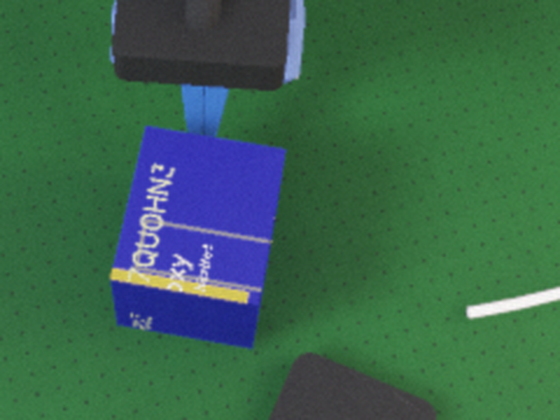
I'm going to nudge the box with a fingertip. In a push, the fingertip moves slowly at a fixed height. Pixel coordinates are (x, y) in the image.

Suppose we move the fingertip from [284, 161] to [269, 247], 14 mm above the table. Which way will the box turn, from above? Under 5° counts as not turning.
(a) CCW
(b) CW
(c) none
b
